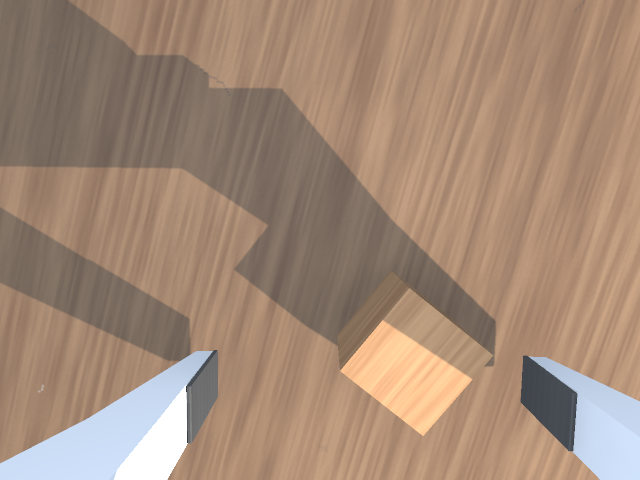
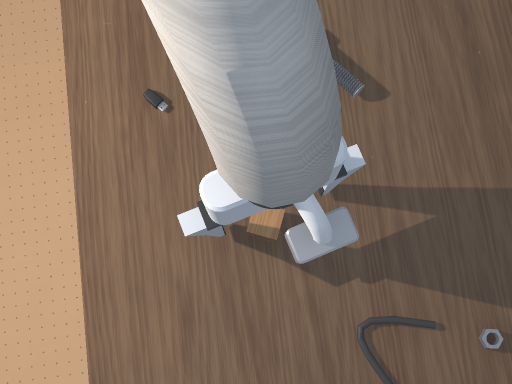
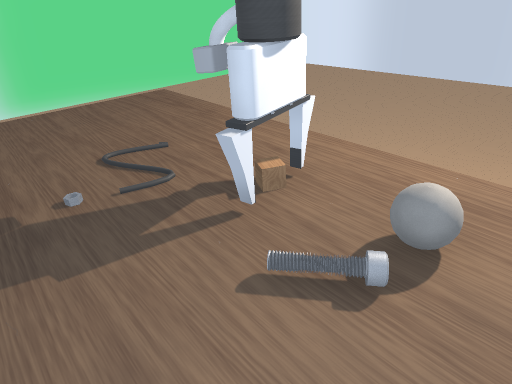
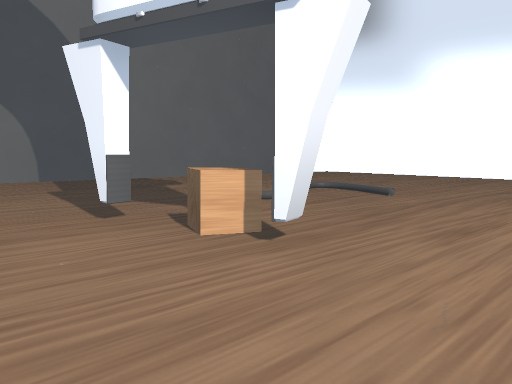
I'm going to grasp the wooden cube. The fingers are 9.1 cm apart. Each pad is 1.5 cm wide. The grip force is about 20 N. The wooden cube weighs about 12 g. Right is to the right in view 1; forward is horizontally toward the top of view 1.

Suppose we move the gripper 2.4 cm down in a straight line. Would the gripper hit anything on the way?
Yes
